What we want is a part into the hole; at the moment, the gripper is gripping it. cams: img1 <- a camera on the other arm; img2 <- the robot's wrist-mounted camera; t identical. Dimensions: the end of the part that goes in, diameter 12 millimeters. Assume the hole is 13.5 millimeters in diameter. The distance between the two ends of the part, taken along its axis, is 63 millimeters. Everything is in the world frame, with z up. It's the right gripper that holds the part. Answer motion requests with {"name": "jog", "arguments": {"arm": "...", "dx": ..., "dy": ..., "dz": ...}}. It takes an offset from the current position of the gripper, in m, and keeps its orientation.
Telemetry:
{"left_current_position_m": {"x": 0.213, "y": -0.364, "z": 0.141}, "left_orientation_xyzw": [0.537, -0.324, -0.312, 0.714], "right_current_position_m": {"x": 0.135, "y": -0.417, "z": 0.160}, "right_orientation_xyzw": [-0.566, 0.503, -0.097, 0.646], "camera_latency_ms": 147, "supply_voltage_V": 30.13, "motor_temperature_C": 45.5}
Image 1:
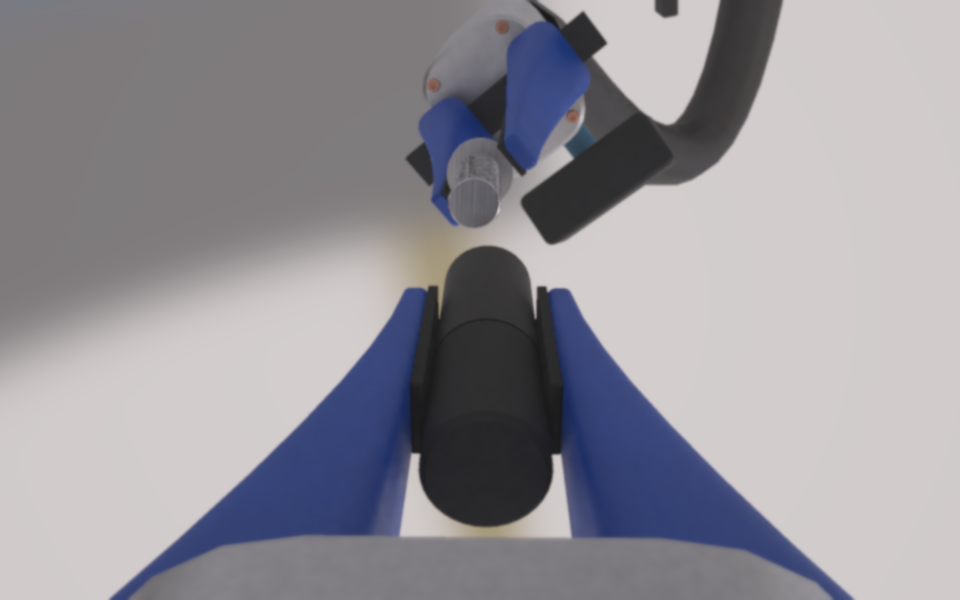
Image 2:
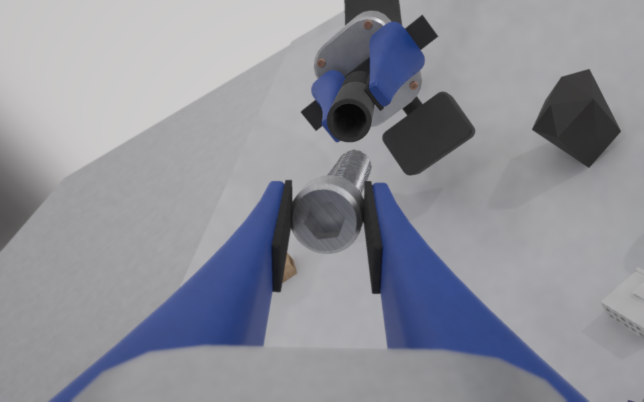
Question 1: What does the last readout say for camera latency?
147 ms
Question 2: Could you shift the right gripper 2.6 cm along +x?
{"name": "jog", "arguments": {"arm": "right", "dx": 0.026, "dy": 0.000, "dz": 0.000}}
